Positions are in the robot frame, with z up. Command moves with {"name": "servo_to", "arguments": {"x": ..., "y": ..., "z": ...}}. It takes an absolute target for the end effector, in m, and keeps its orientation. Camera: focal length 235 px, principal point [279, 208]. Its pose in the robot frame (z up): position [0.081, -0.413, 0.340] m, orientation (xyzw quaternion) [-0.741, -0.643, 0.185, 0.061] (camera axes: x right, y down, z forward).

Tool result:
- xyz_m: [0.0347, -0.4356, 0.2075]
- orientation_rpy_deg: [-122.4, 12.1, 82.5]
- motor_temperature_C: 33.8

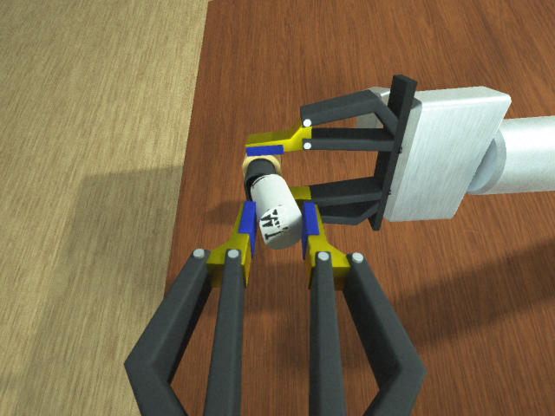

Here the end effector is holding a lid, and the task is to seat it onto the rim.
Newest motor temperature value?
33.8 C
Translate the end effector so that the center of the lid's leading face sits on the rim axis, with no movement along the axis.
{"name": "servo_to", "arguments": {"x": 0.0338, "y": -0.4424, "z": 0.2089}}
